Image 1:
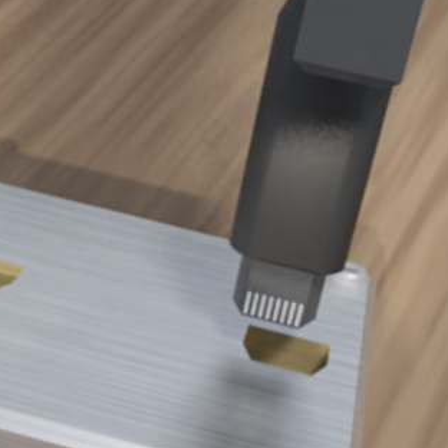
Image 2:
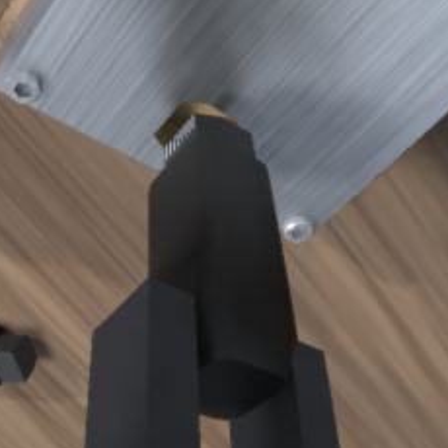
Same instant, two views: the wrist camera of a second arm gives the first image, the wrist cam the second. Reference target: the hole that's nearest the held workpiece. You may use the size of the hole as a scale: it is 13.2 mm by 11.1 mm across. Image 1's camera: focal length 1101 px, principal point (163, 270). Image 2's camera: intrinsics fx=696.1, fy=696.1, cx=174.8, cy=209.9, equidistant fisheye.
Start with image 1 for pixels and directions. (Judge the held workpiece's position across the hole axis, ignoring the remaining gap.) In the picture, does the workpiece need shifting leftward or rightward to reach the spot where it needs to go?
It needs shifting rightward.
